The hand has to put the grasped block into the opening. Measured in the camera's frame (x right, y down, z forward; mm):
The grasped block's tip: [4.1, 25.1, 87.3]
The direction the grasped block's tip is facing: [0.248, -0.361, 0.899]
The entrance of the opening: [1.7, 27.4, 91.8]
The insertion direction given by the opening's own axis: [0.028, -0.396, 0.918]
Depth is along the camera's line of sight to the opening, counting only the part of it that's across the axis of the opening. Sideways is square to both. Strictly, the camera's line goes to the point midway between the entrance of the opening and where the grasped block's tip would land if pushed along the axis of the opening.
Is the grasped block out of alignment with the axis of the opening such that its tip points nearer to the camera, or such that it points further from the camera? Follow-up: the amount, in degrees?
1.7° further
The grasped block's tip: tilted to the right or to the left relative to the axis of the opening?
Right
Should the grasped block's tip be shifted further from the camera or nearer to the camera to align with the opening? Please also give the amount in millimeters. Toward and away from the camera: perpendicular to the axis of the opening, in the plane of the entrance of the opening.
3.8 mm further
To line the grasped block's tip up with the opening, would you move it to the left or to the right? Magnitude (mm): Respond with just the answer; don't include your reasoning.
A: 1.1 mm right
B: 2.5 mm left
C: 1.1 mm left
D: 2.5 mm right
B
